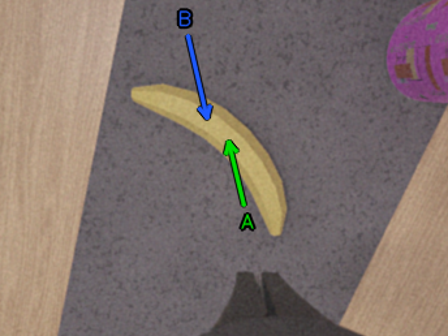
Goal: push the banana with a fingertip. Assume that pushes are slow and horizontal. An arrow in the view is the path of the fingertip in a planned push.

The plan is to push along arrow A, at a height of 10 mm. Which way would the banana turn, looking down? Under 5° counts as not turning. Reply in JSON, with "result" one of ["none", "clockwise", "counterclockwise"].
{"result": "counterclockwise"}
